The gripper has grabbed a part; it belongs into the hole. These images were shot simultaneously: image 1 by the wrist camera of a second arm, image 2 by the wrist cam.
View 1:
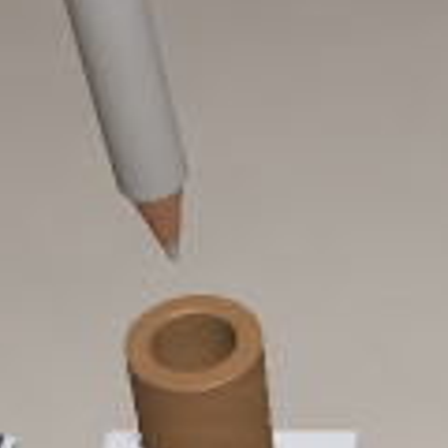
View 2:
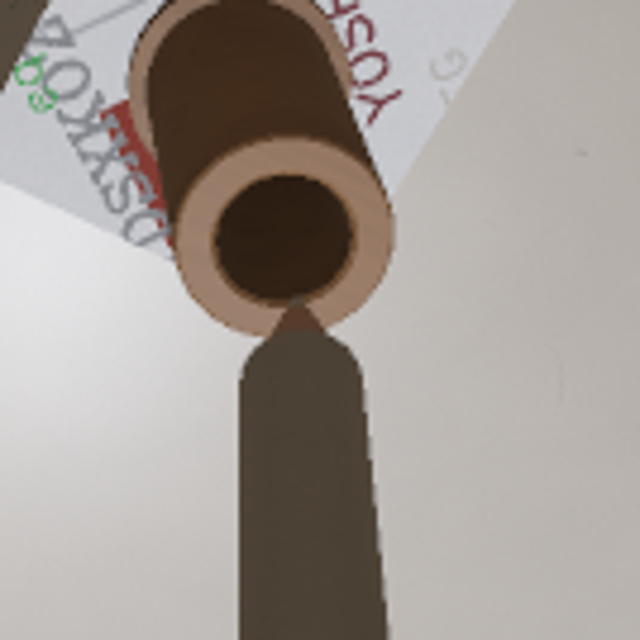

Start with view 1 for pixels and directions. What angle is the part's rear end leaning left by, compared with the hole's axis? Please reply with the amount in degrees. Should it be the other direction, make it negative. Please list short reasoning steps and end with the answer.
Leading end at [174, 259]
30 mm back along its center line: [133, 107]
If it were straight, that would be at [153, 99]
The difference has a component of 20.0 px left
At about 7.06 px/mm, that's 20.0 / 7.06 = 2.8 mm
Its rear end leans asin(2.8 / 30) = 5° that way, so its leading end points right
Final answer: 5
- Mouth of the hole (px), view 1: [192, 339]
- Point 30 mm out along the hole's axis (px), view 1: [172, 192]
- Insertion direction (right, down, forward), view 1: [0.02, 0.73, 0.68]
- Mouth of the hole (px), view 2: [284, 240]
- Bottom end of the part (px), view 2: [297, 301]
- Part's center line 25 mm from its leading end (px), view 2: [303, 429]
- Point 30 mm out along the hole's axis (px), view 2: [324, 375]
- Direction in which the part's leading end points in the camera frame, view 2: [0.00, -0.51, 0.86]
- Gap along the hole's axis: 16.5 mm
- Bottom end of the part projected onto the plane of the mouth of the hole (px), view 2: [277, 232]
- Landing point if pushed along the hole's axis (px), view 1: [186, 337]
